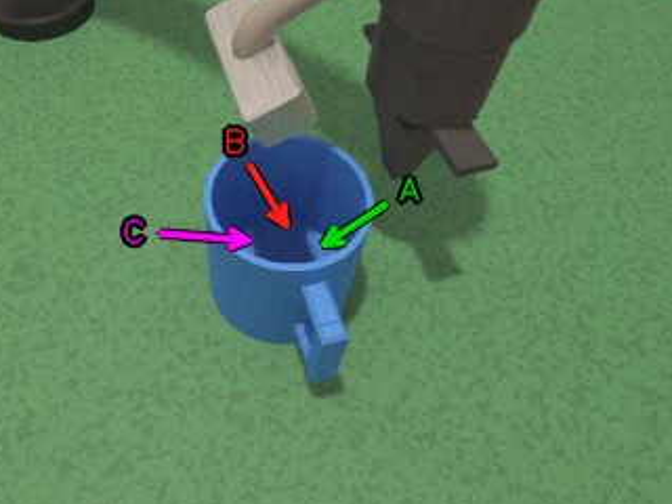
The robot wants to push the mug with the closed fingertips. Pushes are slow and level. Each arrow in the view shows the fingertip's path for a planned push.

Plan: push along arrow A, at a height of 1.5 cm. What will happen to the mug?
It slides along with almost no turn.
